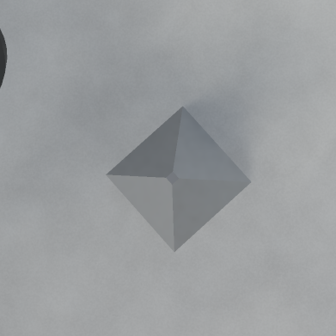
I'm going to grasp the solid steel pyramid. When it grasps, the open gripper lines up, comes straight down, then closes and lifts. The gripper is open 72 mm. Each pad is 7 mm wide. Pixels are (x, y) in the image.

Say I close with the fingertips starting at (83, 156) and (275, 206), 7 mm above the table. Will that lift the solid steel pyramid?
No
